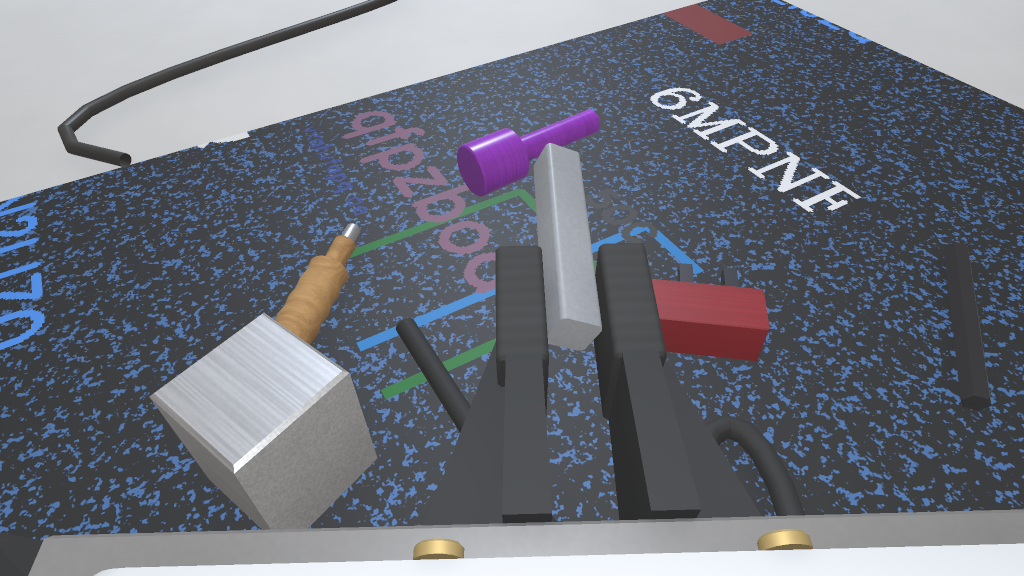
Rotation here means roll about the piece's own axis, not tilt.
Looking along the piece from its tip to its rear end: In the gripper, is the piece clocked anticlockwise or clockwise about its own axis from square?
anticlockwise
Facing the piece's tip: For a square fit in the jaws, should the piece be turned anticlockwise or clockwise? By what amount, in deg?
clockwise, 24.4°
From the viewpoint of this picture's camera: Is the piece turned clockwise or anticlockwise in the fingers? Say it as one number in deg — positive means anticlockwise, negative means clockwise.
-24.4
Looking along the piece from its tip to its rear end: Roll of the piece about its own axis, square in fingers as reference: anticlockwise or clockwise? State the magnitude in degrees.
anticlockwise, 24.4°
